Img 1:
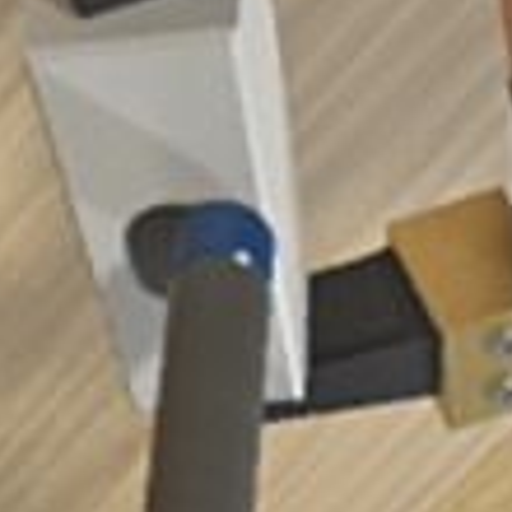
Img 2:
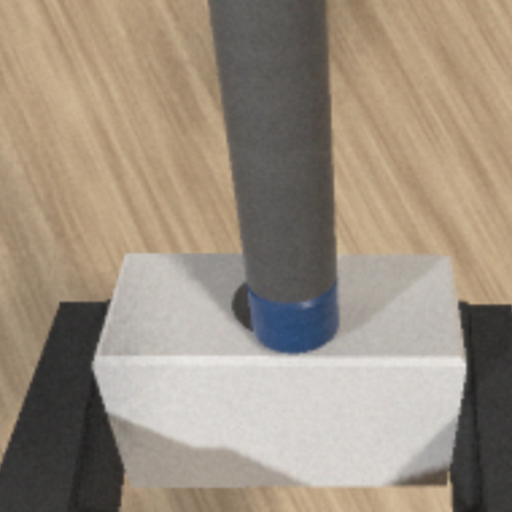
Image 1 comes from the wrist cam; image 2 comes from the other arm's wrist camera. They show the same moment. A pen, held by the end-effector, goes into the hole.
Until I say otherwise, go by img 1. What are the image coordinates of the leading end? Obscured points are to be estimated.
[226, 236]

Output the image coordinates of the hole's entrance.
[179, 254]

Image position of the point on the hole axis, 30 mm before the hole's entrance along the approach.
[159, 462]

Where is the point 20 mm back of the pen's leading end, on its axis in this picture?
[212, 376]

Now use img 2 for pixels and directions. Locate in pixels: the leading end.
[296, 329]

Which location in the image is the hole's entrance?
[281, 302]

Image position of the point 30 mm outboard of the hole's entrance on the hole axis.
[267, 95]

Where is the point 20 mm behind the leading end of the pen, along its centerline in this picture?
[285, 196]

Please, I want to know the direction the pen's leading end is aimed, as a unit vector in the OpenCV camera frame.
[0.00, 0.73, 0.69]

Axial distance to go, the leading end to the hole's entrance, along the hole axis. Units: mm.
0.6 mm

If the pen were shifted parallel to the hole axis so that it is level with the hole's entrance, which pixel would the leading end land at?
[296, 332]

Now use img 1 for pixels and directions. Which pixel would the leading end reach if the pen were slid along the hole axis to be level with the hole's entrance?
[226, 232]

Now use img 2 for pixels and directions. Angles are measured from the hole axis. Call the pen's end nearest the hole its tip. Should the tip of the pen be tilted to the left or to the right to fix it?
The tip should be tilted to the left.

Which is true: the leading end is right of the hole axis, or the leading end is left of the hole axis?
Right

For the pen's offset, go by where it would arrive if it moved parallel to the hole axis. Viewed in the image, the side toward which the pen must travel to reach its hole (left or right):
Left

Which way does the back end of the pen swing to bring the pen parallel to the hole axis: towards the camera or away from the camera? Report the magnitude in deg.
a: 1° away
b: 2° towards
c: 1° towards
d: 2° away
b

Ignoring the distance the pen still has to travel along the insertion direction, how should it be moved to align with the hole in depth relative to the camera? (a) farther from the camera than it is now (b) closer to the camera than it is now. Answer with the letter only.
a

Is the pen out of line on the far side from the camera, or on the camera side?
On the camera side, 5.9 mm.
